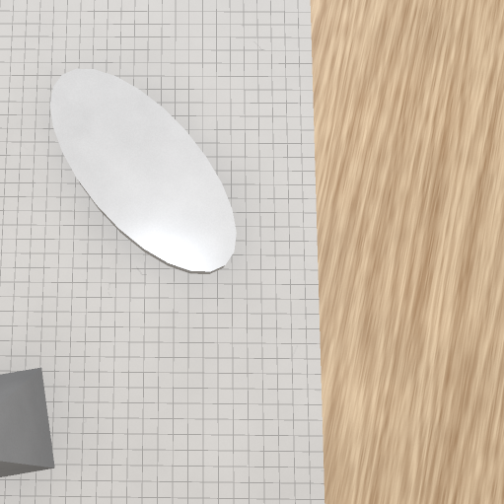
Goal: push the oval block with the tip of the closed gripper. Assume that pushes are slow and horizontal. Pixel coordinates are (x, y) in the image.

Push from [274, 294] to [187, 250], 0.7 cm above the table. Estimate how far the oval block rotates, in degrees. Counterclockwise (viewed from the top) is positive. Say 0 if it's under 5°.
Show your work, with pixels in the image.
In the image, it goes mostly left.
The center of mass is at [142, 170].
The push's line passes below the center of mass.
Pushing left, below the center of mass, turns it clockwise.
Answer: -9
